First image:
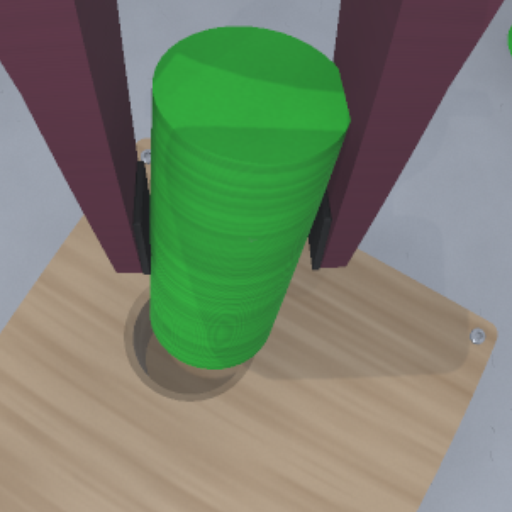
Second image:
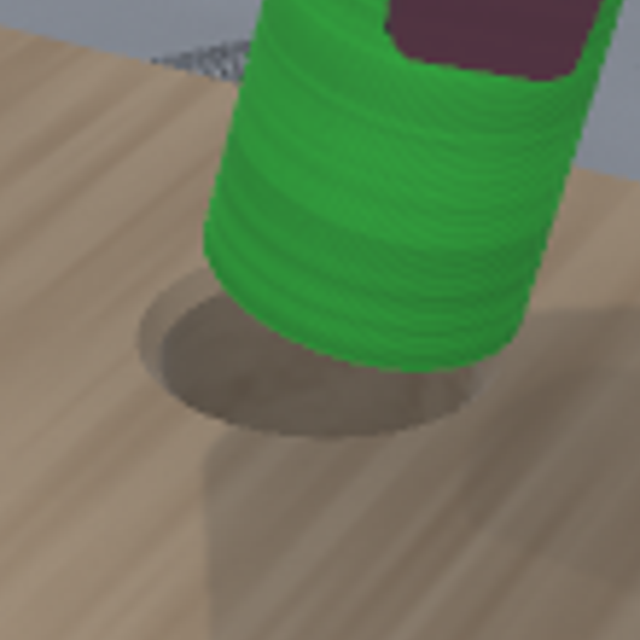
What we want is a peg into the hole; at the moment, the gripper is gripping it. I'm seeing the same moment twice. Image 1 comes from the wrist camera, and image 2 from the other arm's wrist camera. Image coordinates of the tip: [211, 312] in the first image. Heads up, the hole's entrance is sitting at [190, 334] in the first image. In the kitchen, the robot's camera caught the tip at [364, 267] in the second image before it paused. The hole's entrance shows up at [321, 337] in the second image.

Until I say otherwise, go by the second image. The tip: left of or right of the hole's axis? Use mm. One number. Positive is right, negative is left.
4
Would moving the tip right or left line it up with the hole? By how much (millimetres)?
Left, 4 mm
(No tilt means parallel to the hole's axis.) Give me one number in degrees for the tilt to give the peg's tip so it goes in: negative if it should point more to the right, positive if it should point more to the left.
-13°
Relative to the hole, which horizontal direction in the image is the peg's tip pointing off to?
Left
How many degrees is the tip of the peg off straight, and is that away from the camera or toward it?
5°, away from the camera
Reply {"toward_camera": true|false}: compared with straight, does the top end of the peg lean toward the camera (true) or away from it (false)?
{"toward_camera": true}
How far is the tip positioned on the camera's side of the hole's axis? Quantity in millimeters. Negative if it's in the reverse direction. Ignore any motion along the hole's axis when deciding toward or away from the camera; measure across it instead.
5
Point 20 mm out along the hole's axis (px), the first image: [186, 314]
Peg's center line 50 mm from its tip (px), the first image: [238, 173]
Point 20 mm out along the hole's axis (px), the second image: [325, 135]
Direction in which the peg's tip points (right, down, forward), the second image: [-0.22, 0.89, 0.41]
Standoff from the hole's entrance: 10 mm
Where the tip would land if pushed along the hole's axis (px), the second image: [362, 367]
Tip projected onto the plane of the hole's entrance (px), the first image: [212, 322]
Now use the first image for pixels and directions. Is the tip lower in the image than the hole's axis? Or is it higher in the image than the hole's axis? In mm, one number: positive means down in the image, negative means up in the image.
-3
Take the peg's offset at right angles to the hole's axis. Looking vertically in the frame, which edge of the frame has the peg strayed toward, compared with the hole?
The top edge
